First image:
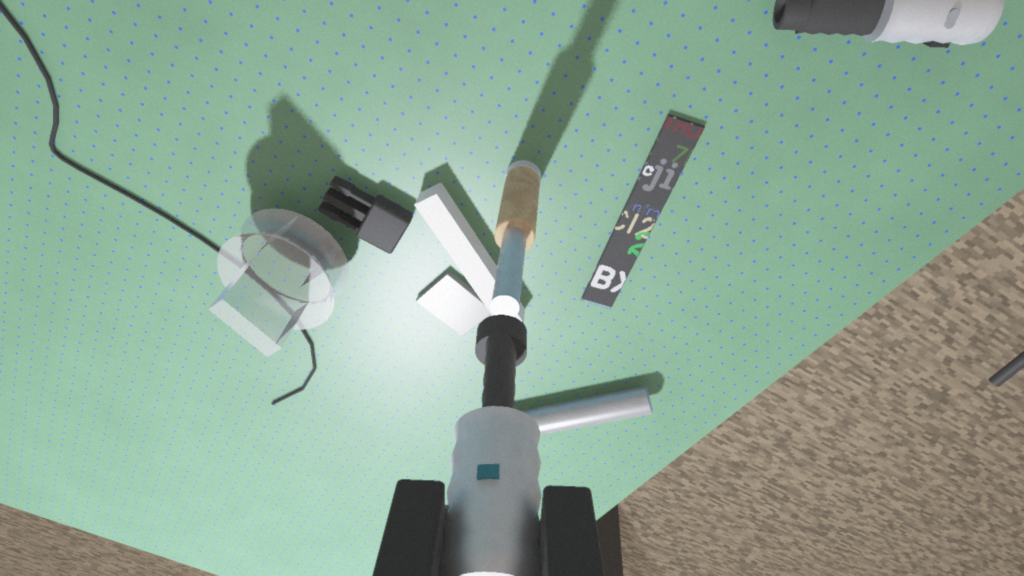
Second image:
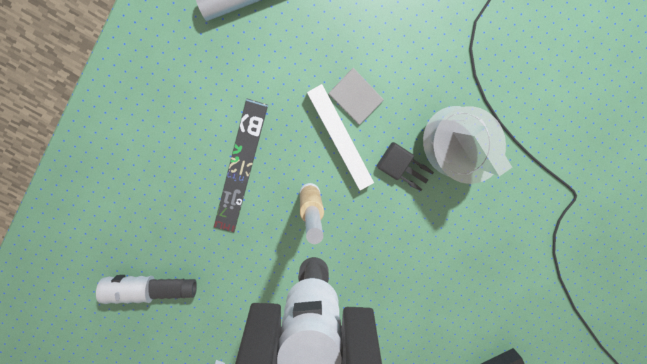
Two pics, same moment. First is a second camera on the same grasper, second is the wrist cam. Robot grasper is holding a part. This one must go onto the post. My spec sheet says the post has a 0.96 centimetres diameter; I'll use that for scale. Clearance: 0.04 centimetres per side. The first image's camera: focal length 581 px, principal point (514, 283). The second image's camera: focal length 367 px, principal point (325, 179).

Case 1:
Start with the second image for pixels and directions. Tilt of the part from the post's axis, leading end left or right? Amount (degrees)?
right, 3 deg

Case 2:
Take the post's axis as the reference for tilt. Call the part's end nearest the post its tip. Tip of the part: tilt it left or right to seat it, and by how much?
Left by 3°

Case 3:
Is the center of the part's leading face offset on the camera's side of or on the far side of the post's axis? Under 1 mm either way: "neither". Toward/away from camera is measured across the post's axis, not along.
far side

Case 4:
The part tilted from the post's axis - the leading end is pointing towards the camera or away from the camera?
away

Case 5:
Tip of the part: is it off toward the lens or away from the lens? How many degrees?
Away from the lens, 5°
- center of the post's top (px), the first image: (504, 307)
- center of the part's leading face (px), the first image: (502, 331)
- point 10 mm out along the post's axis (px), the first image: (501, 326)
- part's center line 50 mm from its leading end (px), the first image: (494, 490)
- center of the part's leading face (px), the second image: (313, 271)
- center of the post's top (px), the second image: (314, 236)
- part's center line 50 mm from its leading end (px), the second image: (311, 322)
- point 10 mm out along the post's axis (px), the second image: (315, 242)
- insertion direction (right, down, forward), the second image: [-0.07, -0.20, 0.98]
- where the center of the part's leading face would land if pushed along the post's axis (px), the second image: (312, 252)
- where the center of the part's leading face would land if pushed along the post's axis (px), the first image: (508, 284)

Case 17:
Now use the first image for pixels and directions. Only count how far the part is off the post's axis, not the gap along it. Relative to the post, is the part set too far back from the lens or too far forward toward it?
Too far forward toward the lens, 9.7 mm.

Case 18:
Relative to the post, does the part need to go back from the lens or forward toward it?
Back from the lens, 9.7 mm.
